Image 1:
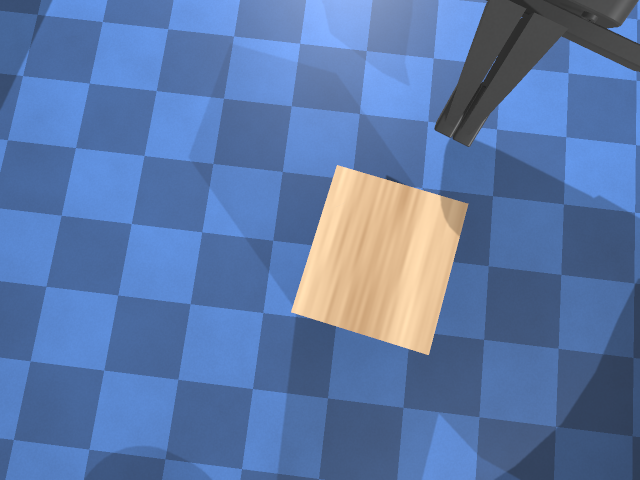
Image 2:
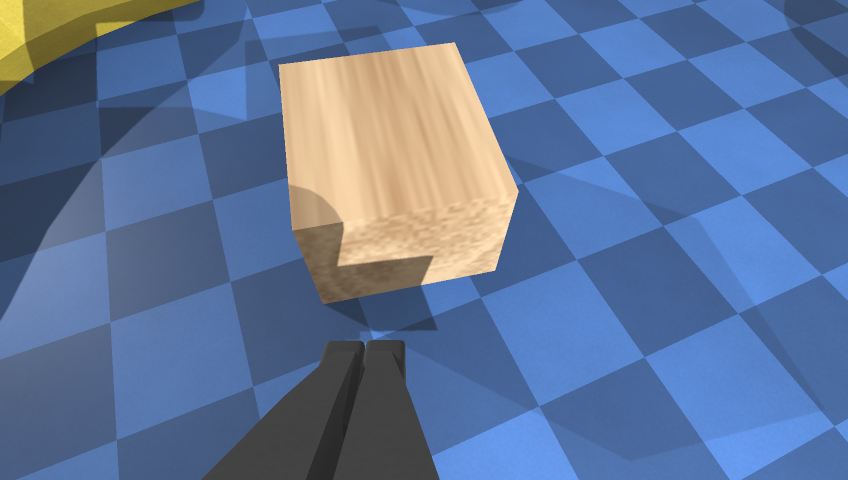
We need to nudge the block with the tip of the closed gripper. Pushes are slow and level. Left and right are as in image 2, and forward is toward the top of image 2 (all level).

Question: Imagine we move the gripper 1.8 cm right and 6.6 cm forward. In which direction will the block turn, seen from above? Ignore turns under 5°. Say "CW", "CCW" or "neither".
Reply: CCW
